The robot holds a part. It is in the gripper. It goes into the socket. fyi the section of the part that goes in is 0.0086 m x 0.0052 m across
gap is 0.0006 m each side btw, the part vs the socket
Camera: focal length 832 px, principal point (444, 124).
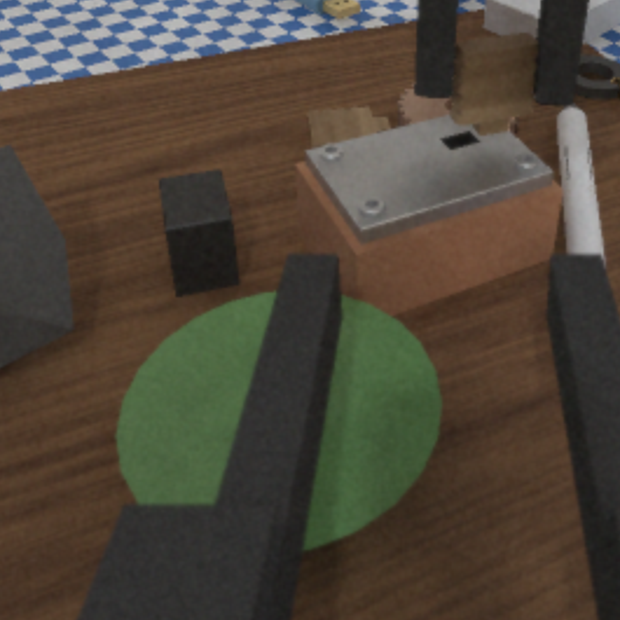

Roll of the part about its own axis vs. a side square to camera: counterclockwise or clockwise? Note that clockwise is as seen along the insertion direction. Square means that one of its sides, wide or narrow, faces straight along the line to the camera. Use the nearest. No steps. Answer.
counterclockwise
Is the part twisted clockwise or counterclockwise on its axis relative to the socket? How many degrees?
Unclear from this view: probably between 26° clockwise and 7° counterclockwise. A closer look or another angle would help.
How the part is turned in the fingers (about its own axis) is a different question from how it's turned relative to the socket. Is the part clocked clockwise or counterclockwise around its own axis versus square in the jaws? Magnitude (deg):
Can't tell exactly from this view: somewhere between 3° clockwise and 31° counterclockwise. A closer look or another angle would help.
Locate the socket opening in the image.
(460, 140)
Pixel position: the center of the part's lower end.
(489, 129)
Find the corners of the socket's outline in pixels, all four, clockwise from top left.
(439, 138), (469, 131), (480, 142), (450, 150)
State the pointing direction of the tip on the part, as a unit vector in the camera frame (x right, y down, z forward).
[-0.05, 0.84, 0.54]
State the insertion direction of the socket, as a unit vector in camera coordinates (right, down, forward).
[-0.05, 0.84, 0.54]
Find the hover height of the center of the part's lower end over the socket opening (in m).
0.0052
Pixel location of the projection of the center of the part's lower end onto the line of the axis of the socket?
(461, 125)
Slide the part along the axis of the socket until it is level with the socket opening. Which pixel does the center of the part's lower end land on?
(488, 144)
